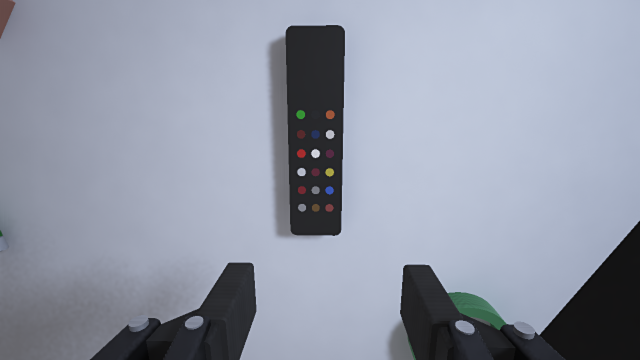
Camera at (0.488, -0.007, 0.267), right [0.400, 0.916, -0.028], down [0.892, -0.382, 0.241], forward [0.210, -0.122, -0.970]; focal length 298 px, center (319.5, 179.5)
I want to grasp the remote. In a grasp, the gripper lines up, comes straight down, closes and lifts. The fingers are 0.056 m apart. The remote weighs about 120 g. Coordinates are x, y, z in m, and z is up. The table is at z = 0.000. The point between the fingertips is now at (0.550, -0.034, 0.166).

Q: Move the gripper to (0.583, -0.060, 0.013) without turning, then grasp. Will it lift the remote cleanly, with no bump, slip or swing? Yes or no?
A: Yes
